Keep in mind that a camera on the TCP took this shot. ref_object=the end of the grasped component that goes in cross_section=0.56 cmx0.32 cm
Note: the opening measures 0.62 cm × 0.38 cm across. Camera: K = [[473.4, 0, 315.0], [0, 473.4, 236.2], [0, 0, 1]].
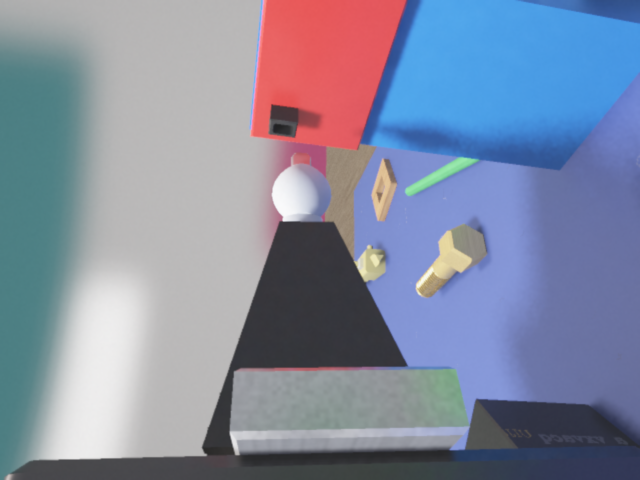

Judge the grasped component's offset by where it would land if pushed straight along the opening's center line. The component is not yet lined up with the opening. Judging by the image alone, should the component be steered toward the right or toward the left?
Toward the left
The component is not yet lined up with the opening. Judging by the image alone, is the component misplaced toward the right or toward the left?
Toward the right
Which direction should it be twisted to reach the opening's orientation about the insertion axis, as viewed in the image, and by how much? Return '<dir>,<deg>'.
clockwise,7
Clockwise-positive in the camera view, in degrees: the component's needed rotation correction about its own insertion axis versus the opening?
7°
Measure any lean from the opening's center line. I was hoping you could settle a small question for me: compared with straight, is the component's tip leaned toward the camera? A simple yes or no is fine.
No
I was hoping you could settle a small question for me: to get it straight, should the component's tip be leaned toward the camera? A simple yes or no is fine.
Yes
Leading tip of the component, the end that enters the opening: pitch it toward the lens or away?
Toward the lens
